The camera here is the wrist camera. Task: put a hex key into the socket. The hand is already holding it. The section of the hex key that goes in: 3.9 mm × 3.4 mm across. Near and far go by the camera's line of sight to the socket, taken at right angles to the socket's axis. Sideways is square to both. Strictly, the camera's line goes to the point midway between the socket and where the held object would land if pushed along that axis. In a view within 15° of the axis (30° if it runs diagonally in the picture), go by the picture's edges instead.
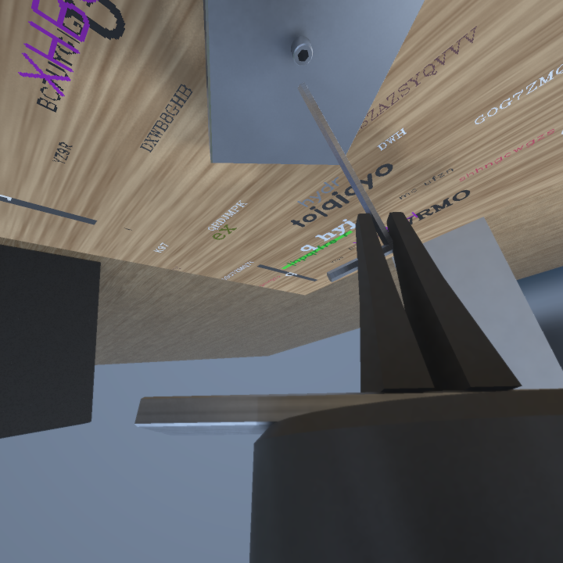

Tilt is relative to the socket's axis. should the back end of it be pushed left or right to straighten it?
left

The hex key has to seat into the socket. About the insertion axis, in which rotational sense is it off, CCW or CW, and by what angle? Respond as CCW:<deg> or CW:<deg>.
CCW:13

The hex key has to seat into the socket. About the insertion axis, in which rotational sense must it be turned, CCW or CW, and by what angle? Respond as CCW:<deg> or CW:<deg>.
CW:13

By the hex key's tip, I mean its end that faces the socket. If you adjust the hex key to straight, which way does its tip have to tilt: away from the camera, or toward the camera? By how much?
Away from the camera, 17 degrees

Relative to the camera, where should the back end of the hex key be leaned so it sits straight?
Toward the camera

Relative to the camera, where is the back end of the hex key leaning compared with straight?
Away from the camera

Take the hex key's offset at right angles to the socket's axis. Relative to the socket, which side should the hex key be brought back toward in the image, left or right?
Right

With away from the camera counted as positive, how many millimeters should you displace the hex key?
-7 mm

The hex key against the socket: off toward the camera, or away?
away
